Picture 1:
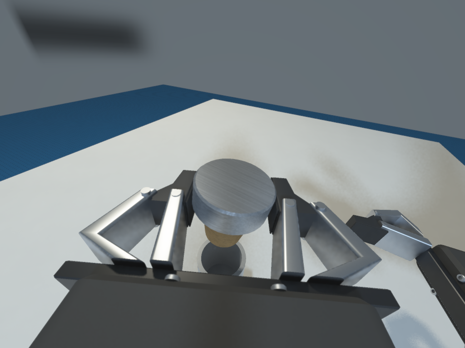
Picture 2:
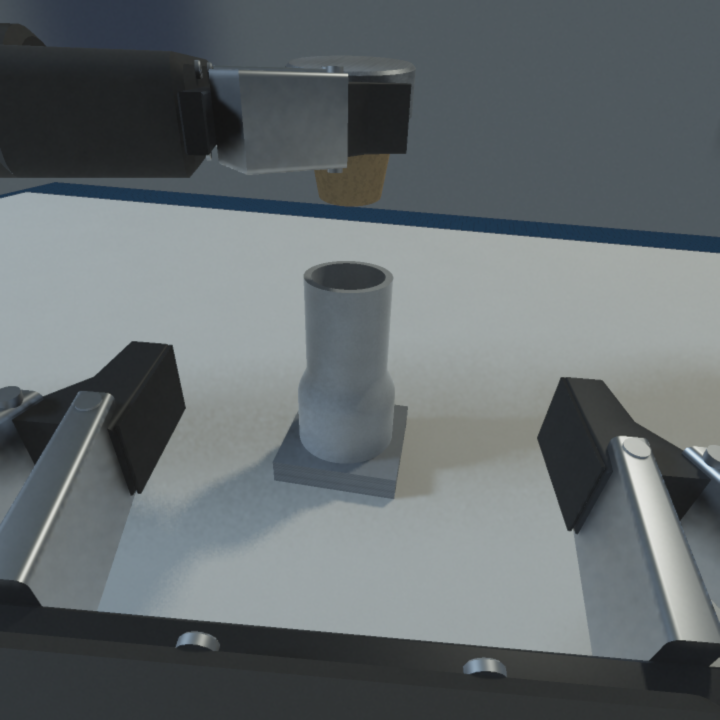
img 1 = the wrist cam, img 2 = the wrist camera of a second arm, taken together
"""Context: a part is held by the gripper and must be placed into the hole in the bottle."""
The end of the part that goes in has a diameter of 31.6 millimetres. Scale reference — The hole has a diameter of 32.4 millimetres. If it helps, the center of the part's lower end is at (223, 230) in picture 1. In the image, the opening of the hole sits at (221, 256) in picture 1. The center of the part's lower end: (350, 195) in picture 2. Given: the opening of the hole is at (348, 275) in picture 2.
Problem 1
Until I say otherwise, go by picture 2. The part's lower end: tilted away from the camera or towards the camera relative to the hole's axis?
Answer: away

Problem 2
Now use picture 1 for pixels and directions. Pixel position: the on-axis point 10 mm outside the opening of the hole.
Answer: (221, 249)

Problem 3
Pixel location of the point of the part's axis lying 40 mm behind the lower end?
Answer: (234, 188)

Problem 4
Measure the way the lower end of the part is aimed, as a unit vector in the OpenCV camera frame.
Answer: [-0.18, 0.77, 0.61]

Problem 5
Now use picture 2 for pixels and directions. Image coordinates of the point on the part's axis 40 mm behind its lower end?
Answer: (350, 79)

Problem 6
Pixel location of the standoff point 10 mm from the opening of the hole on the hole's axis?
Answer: (348, 253)

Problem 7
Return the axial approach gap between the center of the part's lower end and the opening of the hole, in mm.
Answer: 33.8 mm

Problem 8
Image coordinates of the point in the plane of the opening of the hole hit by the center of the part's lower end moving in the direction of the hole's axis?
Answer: (348, 275)

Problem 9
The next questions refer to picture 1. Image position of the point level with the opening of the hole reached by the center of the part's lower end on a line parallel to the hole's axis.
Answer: (222, 256)

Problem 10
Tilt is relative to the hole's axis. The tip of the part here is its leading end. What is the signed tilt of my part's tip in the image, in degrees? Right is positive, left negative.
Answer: -7°
